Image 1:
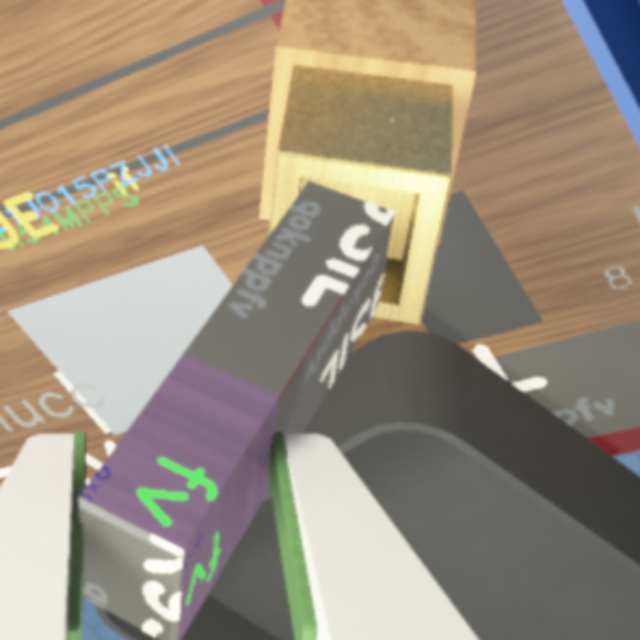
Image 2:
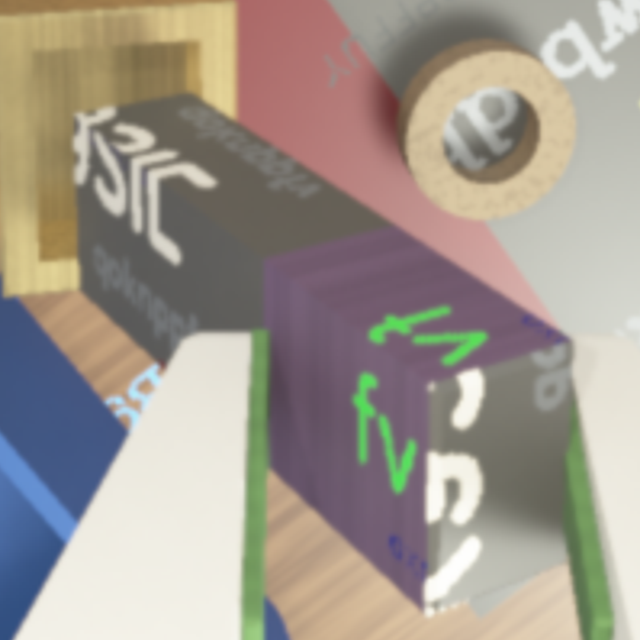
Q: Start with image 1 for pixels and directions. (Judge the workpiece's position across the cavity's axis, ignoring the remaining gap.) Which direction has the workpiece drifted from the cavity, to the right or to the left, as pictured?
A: It has drifted to the left.

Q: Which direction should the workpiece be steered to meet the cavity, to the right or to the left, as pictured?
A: It should be steered to the right.

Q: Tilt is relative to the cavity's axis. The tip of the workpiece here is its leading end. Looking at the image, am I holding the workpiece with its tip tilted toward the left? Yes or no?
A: No

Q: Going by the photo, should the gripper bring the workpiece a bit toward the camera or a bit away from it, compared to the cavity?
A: A bit away from the camera, 3 mm.

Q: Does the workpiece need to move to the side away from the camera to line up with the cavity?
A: Yes

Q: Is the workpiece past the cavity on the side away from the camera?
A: No
